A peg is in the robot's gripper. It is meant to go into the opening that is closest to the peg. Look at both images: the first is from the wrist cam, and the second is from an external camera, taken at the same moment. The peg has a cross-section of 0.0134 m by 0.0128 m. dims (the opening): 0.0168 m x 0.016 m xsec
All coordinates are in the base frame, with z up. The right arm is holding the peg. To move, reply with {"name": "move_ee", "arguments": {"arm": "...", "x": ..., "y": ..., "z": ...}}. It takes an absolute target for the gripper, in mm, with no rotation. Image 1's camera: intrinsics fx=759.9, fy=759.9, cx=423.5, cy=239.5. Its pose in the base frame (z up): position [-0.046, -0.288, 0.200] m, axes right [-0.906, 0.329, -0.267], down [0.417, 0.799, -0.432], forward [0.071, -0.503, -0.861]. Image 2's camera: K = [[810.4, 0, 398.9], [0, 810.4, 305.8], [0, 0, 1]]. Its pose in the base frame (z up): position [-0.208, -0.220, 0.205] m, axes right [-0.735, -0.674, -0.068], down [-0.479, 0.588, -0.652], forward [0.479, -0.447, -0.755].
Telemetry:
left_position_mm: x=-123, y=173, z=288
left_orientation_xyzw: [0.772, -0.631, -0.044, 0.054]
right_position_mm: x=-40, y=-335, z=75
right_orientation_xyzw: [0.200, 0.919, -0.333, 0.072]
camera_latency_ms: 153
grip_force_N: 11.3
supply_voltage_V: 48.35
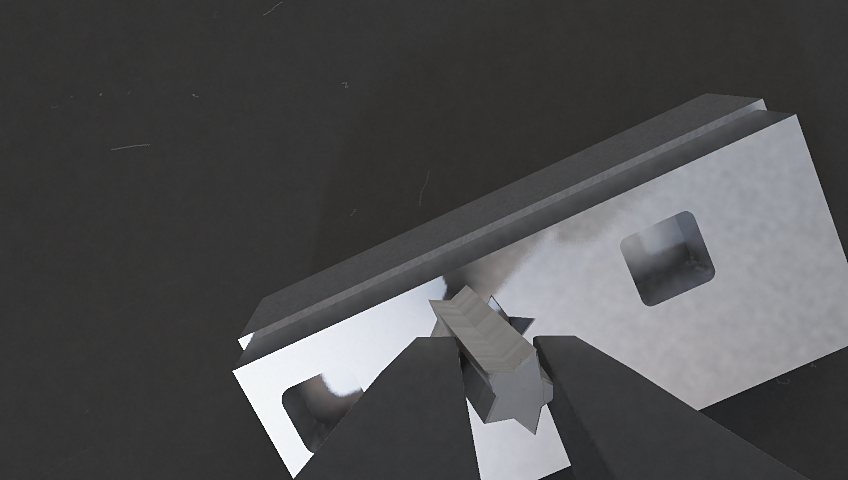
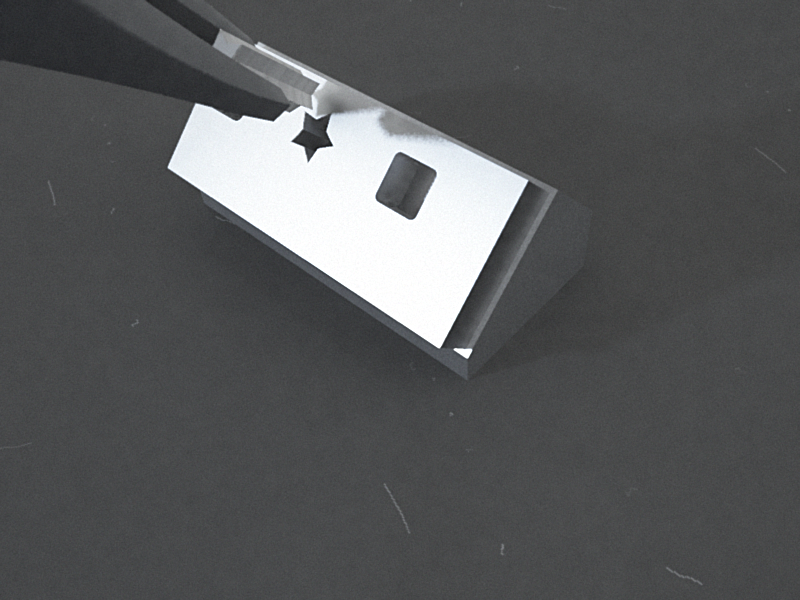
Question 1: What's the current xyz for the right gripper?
x=-40, y=-335, z=75

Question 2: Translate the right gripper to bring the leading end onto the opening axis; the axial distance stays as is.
{"name": "move_ee", "arguments": {"arm": "right", "x": -45, "y": -328, "z": 68}}

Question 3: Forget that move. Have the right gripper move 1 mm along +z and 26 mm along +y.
{"name": "move_ee", "arguments": {"arm": "right", "x": -40, "y": -309, "z": 76}}
